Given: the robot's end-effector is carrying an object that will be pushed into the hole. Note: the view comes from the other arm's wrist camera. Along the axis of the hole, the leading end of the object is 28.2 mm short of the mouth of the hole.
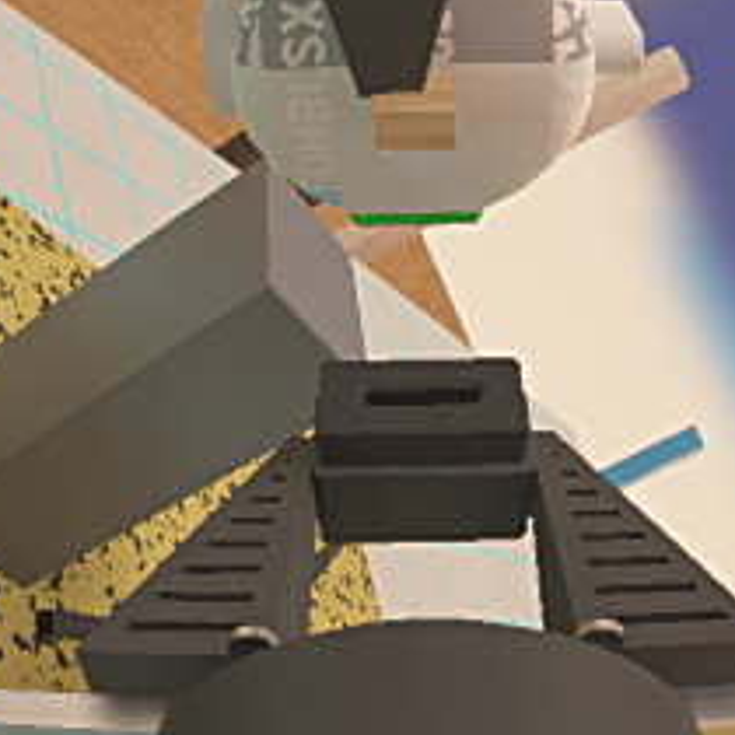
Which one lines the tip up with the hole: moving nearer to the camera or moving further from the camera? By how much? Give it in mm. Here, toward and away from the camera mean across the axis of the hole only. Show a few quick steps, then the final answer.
Tip at (416,219), hole at (421,393)
Gap along the axis ≈ 28.2 mm
Pushed straight in, it lands at (420,378)
Its miss has a component of 14.1 px further from the camera
Scale that way ≈ 4.57 px/mm
Offset = 14.1 / 4.57 = 3.1 mm
Final answer: Nearer, 3.1 mm
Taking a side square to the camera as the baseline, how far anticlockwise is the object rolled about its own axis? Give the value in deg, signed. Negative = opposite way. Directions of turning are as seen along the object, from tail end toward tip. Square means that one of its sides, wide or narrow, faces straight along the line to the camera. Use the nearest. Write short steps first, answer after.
Across its tip, its midline runs from (355,221) to (478,218)
Square to the camera, that would run from (355,221) to (478,218)
So it's rolled about 0°
Final answer: 0
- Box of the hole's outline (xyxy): [361, 383, 481, 402]
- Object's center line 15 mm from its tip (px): (414,118)
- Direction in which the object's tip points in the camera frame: [0.03, 0.67, 0.74]
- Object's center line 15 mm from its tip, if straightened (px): (414,117)
